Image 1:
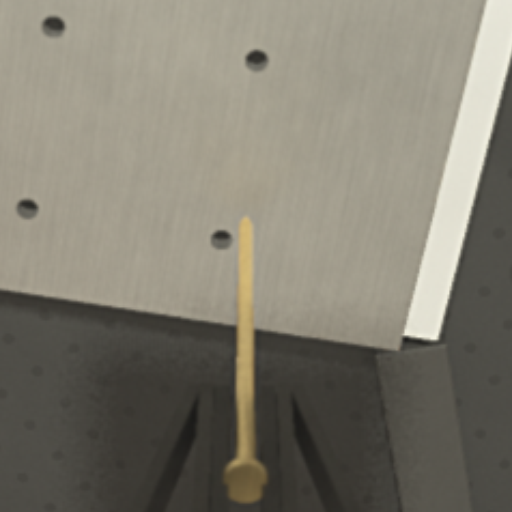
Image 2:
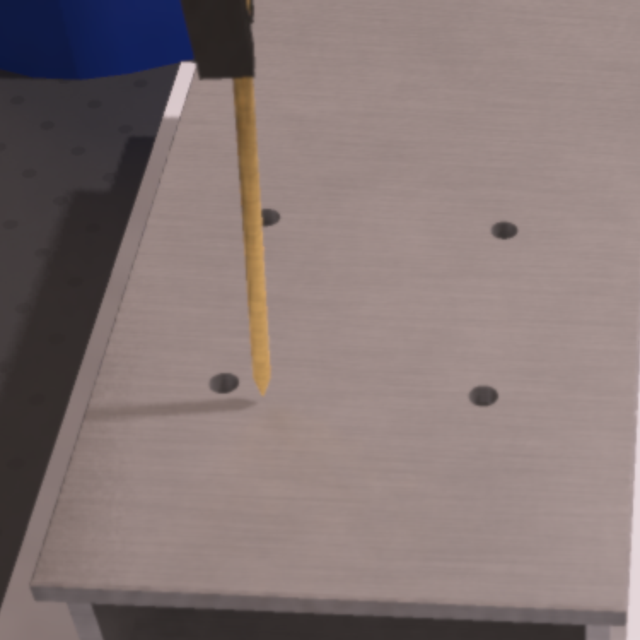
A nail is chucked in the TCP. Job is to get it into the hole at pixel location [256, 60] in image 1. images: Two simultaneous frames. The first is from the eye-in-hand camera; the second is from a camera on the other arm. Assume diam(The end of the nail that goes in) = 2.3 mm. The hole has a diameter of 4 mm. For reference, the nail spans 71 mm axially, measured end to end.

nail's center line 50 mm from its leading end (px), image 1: [245, 378]
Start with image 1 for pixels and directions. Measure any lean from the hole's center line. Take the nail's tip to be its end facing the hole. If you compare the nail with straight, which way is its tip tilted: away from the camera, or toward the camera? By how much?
Away from the camera, 5 degrees
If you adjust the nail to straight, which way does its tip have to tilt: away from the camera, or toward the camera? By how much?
Toward the camera, 5 degrees
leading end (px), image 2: [262, 395]
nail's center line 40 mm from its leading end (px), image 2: [246, 140]
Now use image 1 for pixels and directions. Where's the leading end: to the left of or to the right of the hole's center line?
left
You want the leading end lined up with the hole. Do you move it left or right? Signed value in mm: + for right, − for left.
2.1
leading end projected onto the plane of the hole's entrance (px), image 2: [264, 402]
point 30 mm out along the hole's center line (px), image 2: [473, 216]
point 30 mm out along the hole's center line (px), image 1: [258, 140]
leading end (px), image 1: [245, 217]
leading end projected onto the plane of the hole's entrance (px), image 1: [245, 213]
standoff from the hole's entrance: 1.3 mm
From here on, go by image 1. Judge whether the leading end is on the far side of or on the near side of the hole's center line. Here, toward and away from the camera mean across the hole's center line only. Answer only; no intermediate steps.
far side
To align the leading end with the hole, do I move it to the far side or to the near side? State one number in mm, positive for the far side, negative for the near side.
-28.6
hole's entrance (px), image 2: [483, 396]
